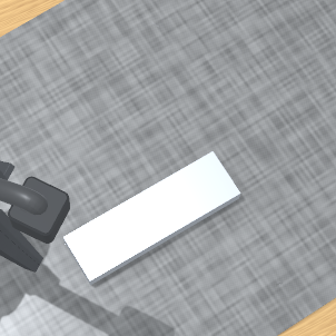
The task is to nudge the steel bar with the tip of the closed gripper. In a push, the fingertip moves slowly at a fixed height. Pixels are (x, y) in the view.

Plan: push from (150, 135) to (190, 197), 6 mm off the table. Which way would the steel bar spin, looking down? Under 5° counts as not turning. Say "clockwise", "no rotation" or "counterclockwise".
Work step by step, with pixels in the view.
In the view, it goes mostly down.
The center of mass is at (152, 217).
The push's line passes right of the center of mass.
Pushing down, right of the center of mass, turns it clockwise.
Answer: clockwise
